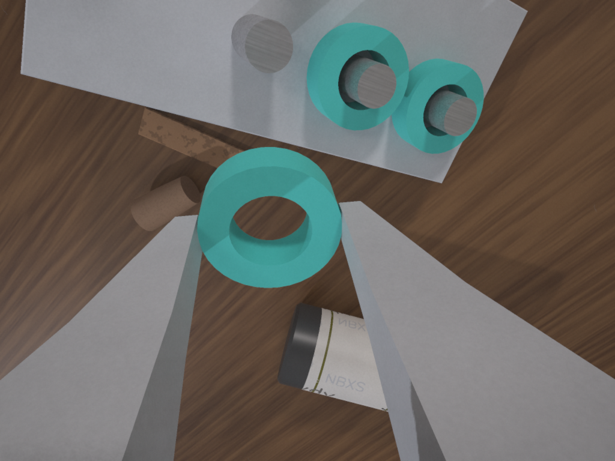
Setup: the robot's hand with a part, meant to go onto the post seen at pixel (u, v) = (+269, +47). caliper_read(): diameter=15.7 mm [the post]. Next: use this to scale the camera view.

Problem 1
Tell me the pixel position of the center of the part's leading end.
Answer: (269, 208)

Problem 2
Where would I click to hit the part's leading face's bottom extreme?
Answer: (273, 261)

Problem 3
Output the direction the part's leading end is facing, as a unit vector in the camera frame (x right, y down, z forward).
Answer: [-0.11, -0.54, 0.83]

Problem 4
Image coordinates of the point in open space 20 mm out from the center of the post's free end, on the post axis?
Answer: (288, 56)

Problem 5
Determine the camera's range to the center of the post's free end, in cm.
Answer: 14.6 cm

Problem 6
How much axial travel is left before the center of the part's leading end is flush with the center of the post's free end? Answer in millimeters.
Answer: 33.9 mm

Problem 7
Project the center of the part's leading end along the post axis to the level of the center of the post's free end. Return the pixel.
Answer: (245, 166)

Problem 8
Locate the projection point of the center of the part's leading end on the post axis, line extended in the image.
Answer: (304, 65)

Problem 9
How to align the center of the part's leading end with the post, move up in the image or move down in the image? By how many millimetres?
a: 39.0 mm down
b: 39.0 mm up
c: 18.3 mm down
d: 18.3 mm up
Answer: b

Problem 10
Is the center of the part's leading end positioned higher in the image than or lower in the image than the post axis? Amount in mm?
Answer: Lower, 39.0 mm

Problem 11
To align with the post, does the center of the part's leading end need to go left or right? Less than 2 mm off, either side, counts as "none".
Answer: Right

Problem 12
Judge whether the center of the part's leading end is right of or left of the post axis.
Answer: Left

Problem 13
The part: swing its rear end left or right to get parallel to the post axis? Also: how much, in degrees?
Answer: Right, 13°
